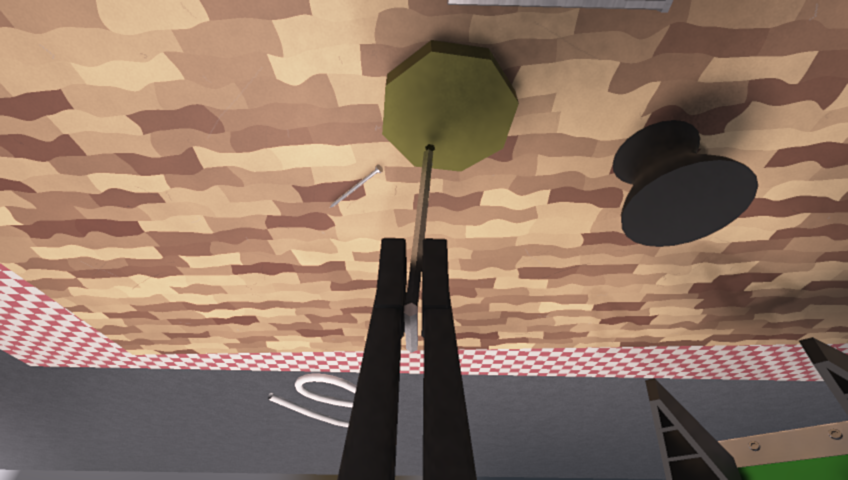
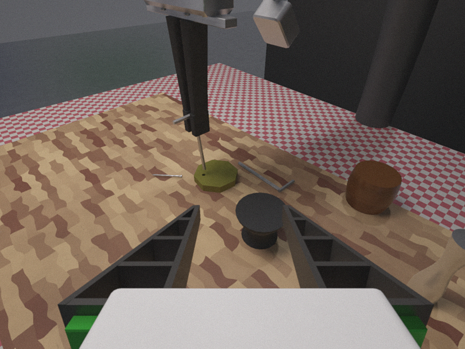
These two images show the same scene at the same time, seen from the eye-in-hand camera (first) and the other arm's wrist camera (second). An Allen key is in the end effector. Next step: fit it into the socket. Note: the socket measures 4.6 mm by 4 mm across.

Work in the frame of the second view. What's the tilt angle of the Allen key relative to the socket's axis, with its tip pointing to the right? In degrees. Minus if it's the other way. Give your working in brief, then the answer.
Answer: Tip at (204,169)
30 mm back along its center line: (200,147)
If it were straight, that would be at (202,148)
The difference has a component of 2.1 px to the left
At about 0.9 px/mm, that's 2.1 / 0.9 = 2.3 mm
Its tail end leans asin(2.3 / 30) = 4° that way, so its tip points to the right
Final answer: 4
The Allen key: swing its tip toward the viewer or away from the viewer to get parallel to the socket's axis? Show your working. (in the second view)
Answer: If it were straight, the Allen key would be seen about 52° from end-on
It's seen about 54° from end-on
Its tail end leans 54 - 52 = 2° away from the viewer, so its tip points toward the viewer
Final answer: Away
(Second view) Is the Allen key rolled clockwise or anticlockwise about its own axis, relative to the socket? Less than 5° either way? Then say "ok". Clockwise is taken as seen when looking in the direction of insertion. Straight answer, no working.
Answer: Clockwise
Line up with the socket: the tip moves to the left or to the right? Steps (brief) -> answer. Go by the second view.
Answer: Tip at (204,169), socket at (203,174)
Gap along the axis ≈ 6.8 mm
Pushed straight in, it lands at (205,173)
Its miss has a component of 1.4 px to the right
Scale that way ≈ 0.83 px/mm
Offset = 1.4 / 0.83 = 1.7 mm
Final answer: Left
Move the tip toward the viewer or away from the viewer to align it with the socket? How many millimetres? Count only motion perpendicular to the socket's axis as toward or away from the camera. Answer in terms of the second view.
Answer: Toward, 2.0 mm
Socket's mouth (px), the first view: (430,148)
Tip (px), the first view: (428,153)
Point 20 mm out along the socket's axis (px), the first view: (430,180)
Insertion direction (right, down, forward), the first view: [0.01, -0.77, 0.64]
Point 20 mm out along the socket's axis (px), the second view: (202,161)
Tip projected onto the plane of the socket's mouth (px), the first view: (428,143)
